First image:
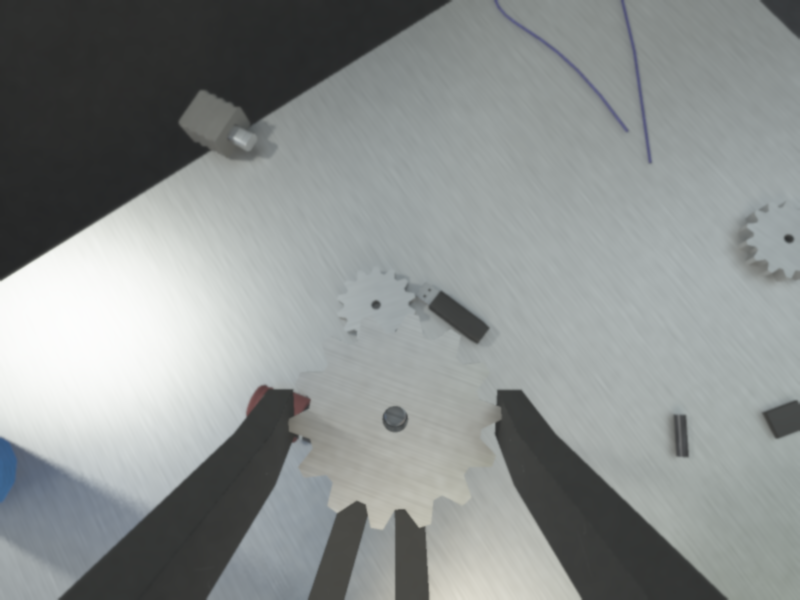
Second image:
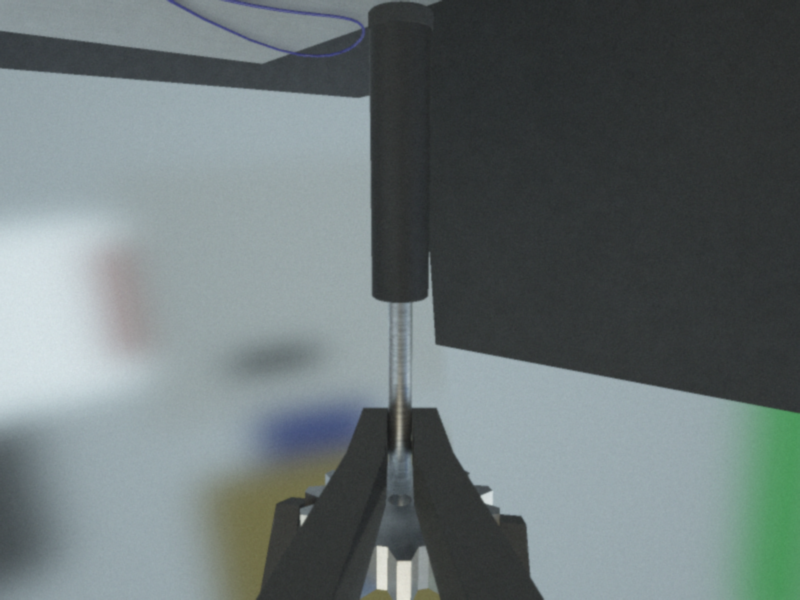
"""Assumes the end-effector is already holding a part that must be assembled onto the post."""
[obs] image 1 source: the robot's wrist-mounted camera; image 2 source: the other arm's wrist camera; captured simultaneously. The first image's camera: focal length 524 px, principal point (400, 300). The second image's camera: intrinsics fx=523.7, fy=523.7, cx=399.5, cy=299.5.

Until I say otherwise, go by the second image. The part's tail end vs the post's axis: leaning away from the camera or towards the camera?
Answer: towards

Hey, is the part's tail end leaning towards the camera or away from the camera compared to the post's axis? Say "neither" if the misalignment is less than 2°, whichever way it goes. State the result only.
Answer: towards

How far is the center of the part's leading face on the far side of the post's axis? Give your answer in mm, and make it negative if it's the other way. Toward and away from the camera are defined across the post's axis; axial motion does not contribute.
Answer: 0
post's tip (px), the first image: (395, 414)
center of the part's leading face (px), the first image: (395, 414)
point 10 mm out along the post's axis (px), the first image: (395, 415)
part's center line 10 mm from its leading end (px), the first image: (395, 418)
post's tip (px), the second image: (399, 490)
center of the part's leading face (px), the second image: (399, 499)
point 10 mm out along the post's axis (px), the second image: (399, 523)
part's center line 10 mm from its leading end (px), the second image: (399, 534)
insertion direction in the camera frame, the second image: [0.00, -0.98, -0.21]
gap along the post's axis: 3 mm
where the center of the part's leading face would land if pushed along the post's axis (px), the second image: (399, 489)
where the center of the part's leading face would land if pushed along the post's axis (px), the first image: (395, 414)

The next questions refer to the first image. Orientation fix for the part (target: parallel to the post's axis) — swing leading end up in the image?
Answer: no
